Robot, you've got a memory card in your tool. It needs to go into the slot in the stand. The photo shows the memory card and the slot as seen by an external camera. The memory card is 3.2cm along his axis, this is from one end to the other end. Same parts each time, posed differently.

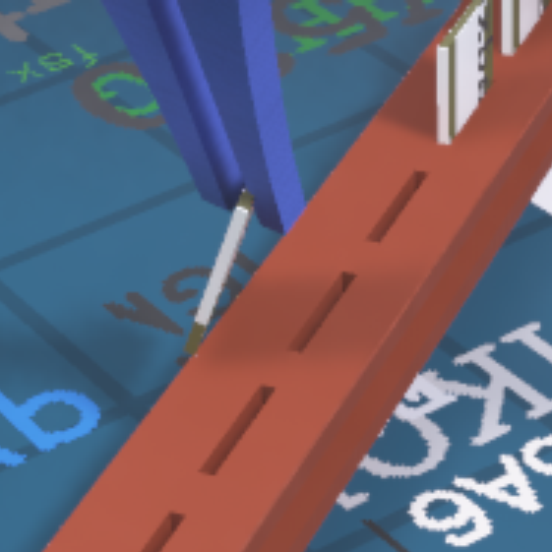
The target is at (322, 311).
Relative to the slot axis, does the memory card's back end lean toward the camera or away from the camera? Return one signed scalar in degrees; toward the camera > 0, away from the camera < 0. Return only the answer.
9
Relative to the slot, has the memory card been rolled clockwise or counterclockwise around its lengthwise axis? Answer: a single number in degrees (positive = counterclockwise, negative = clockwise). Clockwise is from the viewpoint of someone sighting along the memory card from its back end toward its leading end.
10
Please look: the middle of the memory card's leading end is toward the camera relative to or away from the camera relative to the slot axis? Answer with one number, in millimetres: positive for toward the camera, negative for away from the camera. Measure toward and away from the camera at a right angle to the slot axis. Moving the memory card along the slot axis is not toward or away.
2.2
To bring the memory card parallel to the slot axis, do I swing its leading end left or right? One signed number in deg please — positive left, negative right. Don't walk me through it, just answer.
-19
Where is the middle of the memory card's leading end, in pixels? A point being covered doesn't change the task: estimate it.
(207, 310)
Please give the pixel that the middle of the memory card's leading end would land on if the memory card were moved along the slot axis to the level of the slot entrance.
(208, 326)
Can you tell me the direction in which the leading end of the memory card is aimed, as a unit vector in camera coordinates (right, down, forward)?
[-0.28, 0.59, 0.75]

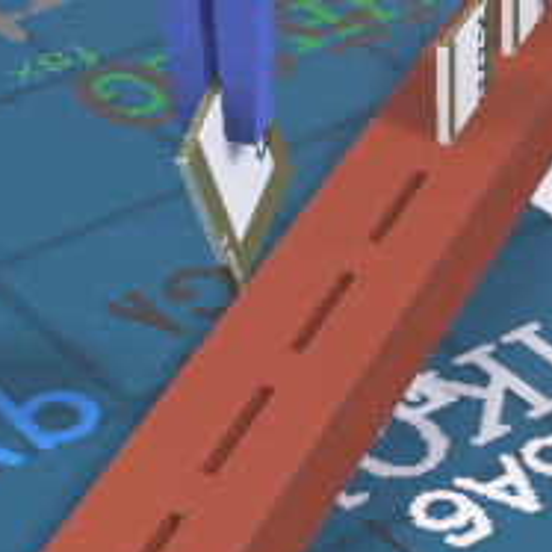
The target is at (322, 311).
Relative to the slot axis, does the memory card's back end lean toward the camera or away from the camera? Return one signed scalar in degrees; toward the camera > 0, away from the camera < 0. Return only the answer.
19
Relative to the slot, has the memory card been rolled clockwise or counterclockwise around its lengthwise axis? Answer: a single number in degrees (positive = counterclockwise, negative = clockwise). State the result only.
0
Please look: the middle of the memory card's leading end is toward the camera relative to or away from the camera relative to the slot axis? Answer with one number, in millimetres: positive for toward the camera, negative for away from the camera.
18.5
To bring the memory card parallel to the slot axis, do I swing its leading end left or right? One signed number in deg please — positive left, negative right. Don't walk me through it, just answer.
11
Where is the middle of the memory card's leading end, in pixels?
(261, 231)
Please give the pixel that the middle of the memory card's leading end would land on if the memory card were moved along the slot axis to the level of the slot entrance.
(271, 378)
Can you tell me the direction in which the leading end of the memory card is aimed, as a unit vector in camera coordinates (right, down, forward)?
[0.23, 0.44, 0.87]

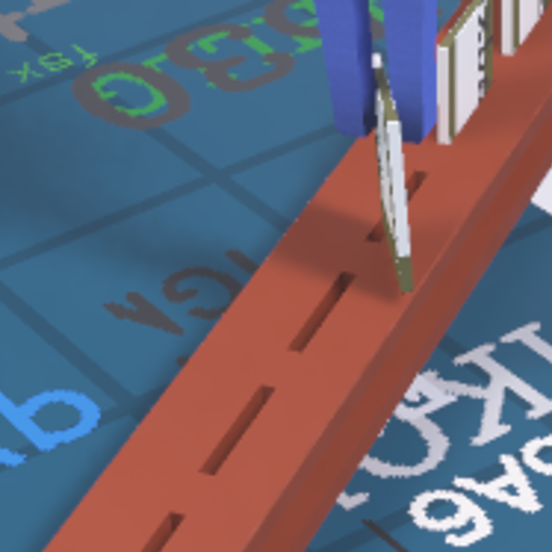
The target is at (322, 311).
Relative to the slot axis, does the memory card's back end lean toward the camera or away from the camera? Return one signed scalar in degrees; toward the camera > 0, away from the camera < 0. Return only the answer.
-2
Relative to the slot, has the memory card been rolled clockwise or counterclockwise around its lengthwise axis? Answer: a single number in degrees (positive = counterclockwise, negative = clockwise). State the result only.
29
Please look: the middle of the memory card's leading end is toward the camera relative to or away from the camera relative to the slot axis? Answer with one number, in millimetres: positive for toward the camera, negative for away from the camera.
-12.1
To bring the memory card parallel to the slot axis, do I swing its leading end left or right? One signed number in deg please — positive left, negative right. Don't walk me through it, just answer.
3
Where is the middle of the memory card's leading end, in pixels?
(397, 256)
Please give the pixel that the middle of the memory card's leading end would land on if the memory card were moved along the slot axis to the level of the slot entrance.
(397, 268)
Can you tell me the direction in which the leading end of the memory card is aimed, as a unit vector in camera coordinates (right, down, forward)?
[0.11, 0.74, 0.66]
